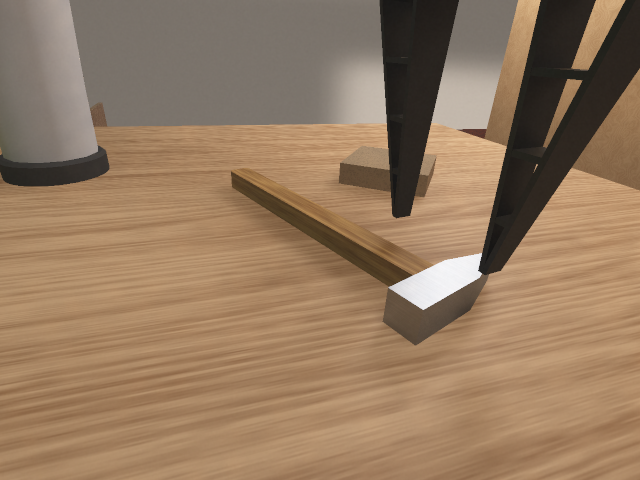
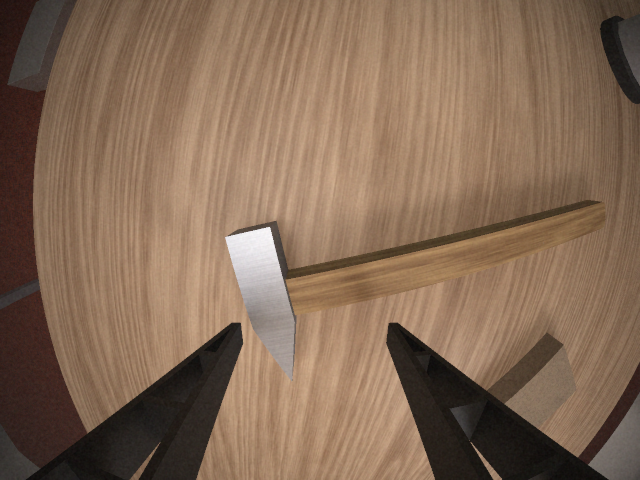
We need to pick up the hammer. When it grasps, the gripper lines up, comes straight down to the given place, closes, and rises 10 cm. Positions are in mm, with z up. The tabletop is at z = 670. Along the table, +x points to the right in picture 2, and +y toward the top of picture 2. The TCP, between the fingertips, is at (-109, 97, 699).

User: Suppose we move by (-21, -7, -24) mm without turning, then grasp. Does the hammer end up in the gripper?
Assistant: Yes

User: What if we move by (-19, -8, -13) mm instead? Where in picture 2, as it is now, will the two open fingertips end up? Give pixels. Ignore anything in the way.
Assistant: (215, 332) and (343, 335)

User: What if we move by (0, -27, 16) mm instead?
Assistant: (242, 398) and (388, 398)

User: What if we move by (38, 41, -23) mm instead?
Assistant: (323, 235) and (450, 235)

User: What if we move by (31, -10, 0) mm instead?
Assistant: (309, 353) and (443, 345)

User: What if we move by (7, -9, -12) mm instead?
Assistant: (263, 336) and (393, 335)
